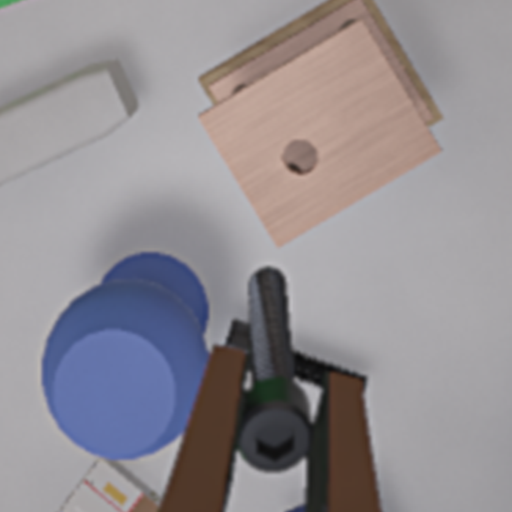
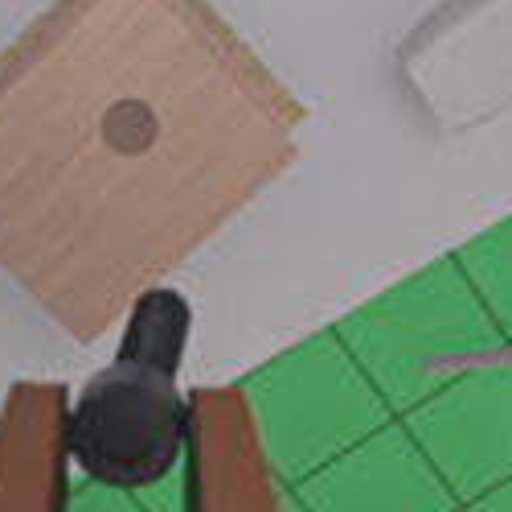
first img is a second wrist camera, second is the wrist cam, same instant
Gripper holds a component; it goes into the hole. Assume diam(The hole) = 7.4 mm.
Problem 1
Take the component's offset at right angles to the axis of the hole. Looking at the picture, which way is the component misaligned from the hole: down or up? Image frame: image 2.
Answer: Down
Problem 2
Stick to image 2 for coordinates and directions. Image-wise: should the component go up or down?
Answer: Up
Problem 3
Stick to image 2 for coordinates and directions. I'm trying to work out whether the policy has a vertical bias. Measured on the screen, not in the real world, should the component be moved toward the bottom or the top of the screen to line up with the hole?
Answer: Top
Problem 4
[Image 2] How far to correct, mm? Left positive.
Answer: 4 mm
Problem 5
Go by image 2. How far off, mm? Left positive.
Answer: -4 mm
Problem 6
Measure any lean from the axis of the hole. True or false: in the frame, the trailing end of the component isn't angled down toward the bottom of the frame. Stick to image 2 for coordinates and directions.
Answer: True
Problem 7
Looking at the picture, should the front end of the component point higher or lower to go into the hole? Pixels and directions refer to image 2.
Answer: higher
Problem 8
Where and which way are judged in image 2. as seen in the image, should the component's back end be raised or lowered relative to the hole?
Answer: it should be lowered.
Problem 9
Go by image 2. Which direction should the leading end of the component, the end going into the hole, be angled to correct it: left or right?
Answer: left
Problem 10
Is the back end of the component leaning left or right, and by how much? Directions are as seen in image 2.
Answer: Left, 6°
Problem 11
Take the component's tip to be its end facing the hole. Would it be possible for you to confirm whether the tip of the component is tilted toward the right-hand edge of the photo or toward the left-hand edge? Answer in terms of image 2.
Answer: It is tilted toward the right-hand edge.
